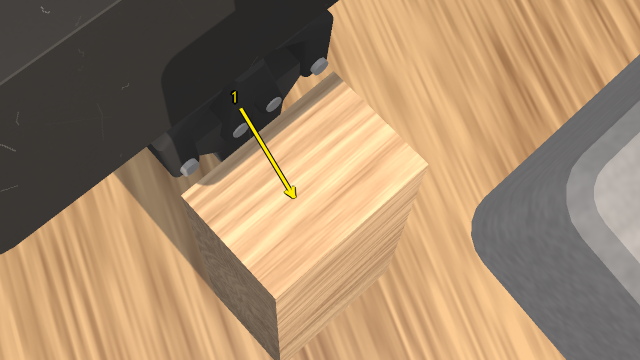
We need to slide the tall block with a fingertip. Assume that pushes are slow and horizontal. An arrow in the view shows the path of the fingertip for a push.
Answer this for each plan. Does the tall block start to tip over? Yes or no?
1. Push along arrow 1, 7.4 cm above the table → Yes
